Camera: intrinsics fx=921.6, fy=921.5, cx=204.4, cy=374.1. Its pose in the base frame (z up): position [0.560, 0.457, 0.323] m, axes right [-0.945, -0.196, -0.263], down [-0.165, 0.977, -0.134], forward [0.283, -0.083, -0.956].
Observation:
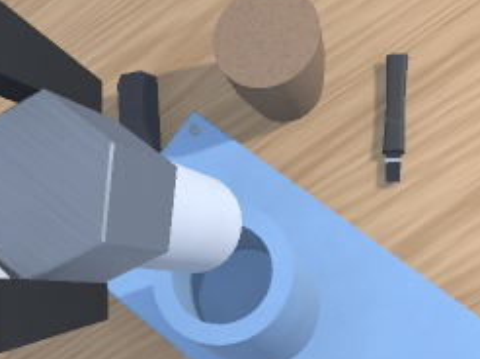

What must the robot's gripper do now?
Swing the gripped peg's back end 5° right and 12° up in the image, pivoting on its tip. Shift the gripped peg 7.0 mm down in the image. Then slide it straight in.

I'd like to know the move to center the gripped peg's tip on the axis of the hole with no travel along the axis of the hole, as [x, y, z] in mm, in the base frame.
[-2.0, 6.7, 0.0]

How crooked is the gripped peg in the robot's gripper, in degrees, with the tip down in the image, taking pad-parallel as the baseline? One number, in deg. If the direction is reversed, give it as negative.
0

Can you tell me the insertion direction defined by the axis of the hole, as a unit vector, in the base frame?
[0.00, 0.00, -1.00]

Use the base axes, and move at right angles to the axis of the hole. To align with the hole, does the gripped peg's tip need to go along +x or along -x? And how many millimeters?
-x, 2.0 mm

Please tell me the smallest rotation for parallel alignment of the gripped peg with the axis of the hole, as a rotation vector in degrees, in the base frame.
[12, -2, 0]
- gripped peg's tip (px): [195, 224]
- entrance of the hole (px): [221, 273]
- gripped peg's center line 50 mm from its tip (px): [113, 205]
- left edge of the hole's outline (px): [171, 276]
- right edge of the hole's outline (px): [272, 269]
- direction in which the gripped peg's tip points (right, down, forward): [0.34, -0.07, 0.94]
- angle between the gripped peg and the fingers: 0°
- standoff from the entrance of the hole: 25.6 mm
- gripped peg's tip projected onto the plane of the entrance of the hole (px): [219, 249]
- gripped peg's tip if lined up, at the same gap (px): [197, 249]
